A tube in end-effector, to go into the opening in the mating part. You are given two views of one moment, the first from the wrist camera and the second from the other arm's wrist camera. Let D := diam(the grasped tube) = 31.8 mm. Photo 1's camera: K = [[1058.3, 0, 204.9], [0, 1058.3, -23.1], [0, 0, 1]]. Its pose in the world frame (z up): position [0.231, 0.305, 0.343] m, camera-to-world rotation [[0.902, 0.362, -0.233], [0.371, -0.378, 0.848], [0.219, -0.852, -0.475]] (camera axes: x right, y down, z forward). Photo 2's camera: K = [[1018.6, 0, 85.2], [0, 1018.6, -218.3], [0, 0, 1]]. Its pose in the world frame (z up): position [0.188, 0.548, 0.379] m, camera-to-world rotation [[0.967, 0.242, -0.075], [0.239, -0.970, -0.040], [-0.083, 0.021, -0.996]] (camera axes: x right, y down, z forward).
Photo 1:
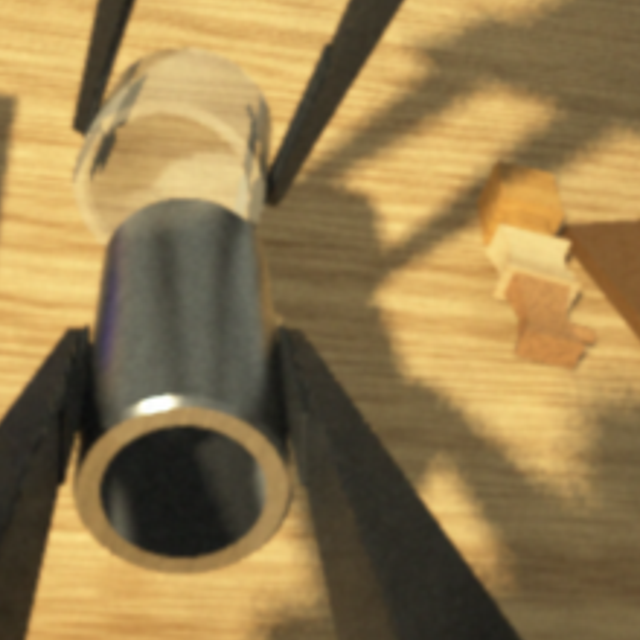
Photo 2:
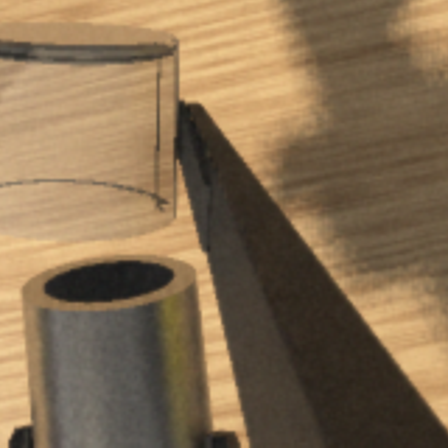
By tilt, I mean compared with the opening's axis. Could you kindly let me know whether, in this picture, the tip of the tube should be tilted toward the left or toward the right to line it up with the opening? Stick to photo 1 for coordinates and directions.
The tip should be tilted toward the right.

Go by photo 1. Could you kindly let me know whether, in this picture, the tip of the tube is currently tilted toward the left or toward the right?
The tip is tilted toward the left.

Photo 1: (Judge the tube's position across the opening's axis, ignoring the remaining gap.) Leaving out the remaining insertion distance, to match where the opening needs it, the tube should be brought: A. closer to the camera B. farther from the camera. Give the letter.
A
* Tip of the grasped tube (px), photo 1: (184, 270)
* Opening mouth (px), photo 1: (167, 190)
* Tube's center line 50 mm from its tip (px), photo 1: (183, 465)
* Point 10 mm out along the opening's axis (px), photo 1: (159, 216)
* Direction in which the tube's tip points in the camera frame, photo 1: [-0.01, -0.31, 0.95]
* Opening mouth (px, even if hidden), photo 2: (65, 207)
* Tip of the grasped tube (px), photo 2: (108, 280)
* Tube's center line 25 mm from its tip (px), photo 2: (123, 432)
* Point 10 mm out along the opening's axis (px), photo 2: (63, 267)
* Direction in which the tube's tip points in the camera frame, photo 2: [-0.10, -0.98, 0.18]
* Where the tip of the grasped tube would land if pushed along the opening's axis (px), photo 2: (110, 198)
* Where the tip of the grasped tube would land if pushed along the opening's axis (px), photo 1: (194, 231)
